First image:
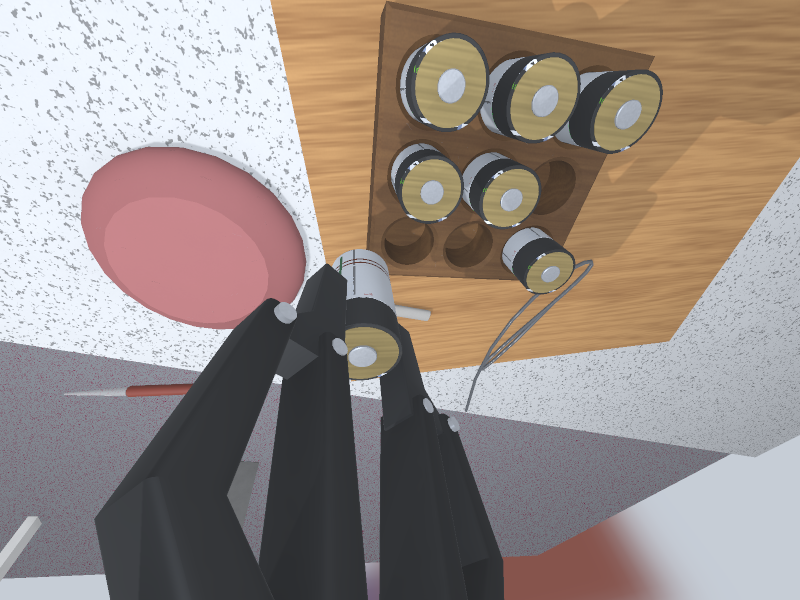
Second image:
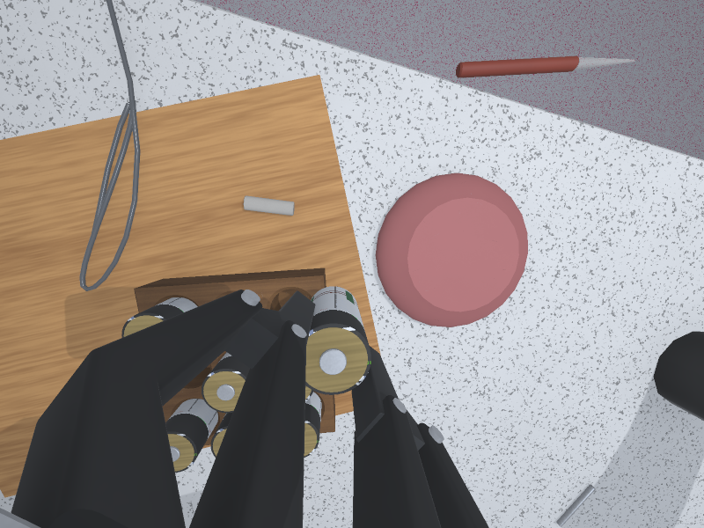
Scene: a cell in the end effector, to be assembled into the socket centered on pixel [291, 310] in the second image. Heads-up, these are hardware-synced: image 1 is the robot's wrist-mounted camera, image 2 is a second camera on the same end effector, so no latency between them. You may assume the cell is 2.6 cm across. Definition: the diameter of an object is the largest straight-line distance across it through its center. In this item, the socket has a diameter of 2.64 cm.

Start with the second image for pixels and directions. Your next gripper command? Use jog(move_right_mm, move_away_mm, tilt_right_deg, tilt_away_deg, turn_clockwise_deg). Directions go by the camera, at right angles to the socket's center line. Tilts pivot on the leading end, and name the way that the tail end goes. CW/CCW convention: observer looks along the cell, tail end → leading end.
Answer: jog(-22.5, 14.1, 0, 0, 0)
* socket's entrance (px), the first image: (409, 244)
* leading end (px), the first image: (360, 274)
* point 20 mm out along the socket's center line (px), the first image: (416, 262)
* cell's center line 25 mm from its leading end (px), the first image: (361, 307)
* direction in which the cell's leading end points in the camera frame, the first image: [-0.13, -0.59, 0.80]
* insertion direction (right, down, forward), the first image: [-0.13, -0.59, 0.80]
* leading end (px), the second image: (333, 310)
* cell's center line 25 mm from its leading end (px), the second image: (333, 329)
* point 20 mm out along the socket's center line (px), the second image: (285, 323)
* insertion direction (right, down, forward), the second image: [-0.07, -0.16, 0.98]
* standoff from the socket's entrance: 22 mm
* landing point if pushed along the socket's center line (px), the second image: (333, 297)
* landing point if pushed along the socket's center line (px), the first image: (359, 252)

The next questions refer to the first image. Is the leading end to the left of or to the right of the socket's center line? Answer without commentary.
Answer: left

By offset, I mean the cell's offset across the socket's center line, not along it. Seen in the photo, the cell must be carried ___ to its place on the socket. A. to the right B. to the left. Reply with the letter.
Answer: A

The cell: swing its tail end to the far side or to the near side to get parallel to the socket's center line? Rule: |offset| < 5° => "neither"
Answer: neither
